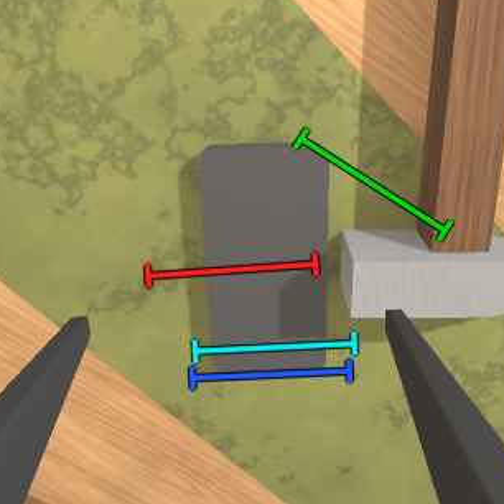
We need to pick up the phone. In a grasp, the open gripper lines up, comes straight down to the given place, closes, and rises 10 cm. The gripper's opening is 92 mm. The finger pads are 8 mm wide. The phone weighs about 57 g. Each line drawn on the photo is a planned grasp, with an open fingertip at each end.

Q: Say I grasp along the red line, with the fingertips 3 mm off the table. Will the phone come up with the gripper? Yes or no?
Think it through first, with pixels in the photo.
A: Open fingertips: [148, 276] and [315, 264]
Way in: a finger hits the phone at [316, 273].
Answer: No
